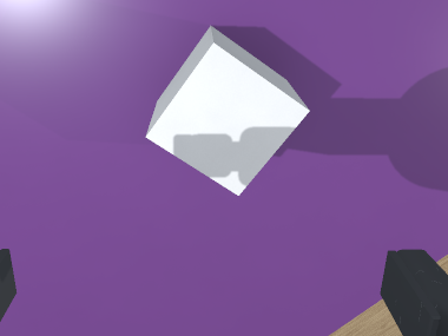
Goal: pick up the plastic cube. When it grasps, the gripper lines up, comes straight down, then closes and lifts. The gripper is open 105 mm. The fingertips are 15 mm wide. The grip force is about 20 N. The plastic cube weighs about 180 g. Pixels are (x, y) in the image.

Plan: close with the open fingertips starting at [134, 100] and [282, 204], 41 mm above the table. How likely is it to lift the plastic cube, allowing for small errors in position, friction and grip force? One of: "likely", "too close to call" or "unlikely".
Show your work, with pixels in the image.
Way in: clear.
The fingers overlap it by 18 mm from their tips.
Width at the pads: 59 mm
Once gripped, the pads press on it head-on.
Weight: about 180 g
Center of mass: [223, 105], 26 mm horizontally from the middle of where it's gripped
The pads can hold that.
Answer: likely
